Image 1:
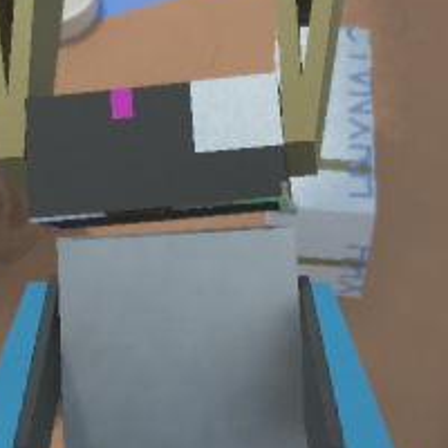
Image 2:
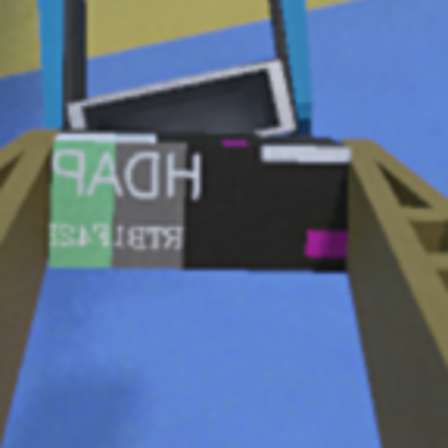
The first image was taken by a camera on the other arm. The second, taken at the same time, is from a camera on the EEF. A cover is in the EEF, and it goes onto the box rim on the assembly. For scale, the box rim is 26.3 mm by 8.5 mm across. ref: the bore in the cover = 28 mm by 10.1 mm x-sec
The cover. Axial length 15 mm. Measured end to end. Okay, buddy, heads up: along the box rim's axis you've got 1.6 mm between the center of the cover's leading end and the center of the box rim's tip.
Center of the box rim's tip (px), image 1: (173, 232)
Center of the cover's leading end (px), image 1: (165, 215)
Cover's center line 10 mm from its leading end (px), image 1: (159, 133)
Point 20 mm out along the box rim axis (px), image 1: (164, 57)
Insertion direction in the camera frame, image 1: [0.05, 0.98, -0.20]
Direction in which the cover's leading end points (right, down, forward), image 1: [0.07, 0.94, -0.34]
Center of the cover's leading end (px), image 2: (196, 188)
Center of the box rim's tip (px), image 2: (181, 116)
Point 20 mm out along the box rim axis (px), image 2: (178, 101)
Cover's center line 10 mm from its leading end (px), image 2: (199, 200)
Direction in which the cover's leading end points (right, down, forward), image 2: [-0.04, 0.06, 1.00]
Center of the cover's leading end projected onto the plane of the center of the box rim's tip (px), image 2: (196, 188)
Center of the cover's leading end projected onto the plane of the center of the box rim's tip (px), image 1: (165, 229)
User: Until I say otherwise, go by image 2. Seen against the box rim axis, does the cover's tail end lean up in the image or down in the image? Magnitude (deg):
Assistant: Down, 8°
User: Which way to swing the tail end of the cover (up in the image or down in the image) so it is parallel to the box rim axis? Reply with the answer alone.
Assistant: Up
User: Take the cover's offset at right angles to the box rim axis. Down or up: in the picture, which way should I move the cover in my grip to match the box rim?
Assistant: up
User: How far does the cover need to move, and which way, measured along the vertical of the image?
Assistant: 8.5 mm toward the top
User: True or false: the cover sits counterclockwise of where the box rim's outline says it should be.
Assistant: False.
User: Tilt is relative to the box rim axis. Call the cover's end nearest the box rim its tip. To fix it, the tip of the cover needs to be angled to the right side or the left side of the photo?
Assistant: It needs to be angled to the right side.
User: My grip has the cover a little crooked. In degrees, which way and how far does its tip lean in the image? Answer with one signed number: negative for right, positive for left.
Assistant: 2°
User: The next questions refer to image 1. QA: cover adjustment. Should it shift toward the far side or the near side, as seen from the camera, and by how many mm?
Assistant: Near side, 8.6 mm
